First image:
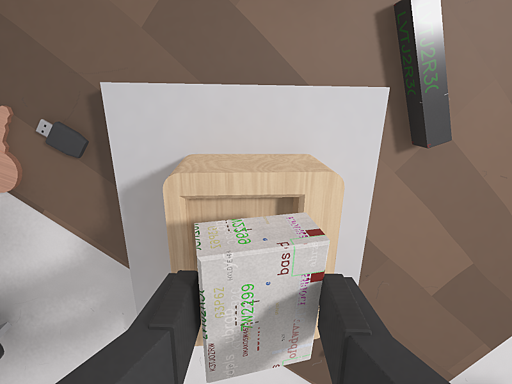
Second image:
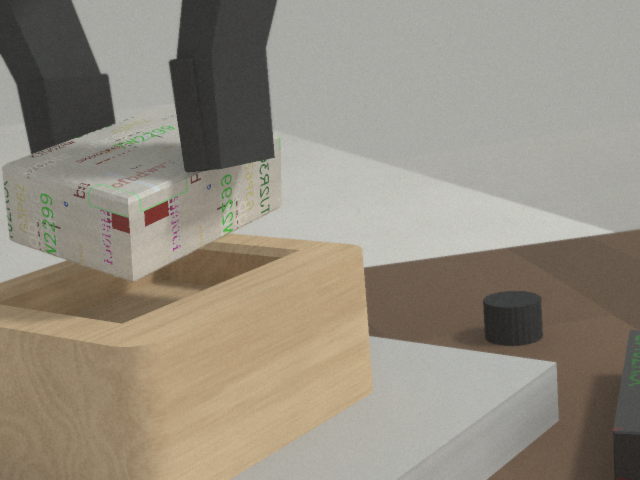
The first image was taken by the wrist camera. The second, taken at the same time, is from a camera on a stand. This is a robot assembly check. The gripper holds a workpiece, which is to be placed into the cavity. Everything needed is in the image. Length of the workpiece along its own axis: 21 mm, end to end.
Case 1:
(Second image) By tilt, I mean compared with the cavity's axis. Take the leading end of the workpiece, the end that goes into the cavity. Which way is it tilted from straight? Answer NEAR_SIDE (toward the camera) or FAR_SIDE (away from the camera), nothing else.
FAR_SIDE
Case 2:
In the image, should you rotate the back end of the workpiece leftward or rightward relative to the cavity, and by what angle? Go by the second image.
Leftward, 3°
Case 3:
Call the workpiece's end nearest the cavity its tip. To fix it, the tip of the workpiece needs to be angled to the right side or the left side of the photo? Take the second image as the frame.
It needs to be angled to the right side.
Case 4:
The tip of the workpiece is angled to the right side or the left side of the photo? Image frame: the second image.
It is angled to the left side.
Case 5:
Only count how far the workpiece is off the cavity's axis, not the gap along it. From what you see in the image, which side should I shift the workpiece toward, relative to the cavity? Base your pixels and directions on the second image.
The left
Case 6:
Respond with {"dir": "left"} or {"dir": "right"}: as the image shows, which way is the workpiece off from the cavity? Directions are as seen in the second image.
{"dir": "right"}
